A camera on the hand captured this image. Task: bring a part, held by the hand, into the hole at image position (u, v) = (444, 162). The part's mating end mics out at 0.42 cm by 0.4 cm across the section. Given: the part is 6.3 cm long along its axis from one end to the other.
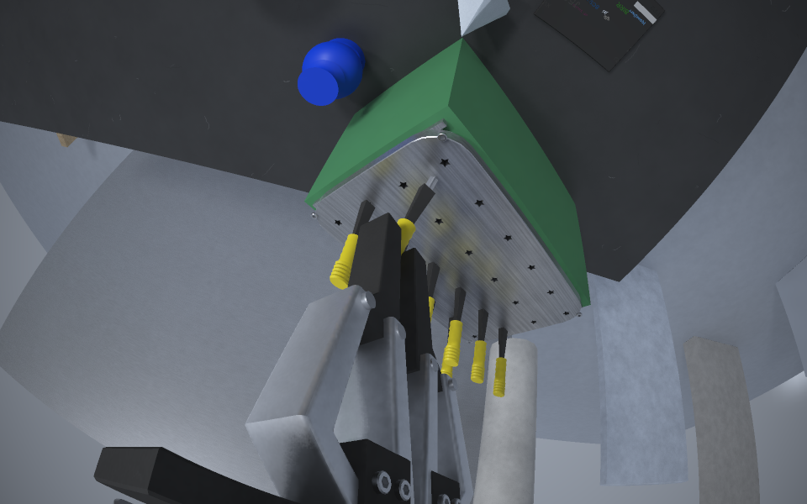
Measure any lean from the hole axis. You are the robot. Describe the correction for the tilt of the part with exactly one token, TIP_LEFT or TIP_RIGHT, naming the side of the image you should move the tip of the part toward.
TIP_LEFT
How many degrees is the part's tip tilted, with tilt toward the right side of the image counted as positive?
11.6°
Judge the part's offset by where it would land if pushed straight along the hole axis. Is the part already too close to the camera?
No
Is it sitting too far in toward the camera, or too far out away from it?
Too far out away from it
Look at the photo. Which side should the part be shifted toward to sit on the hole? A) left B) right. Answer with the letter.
B
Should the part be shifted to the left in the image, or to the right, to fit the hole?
It should be shifted to the right.
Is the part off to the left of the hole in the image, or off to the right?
It's off to the left.
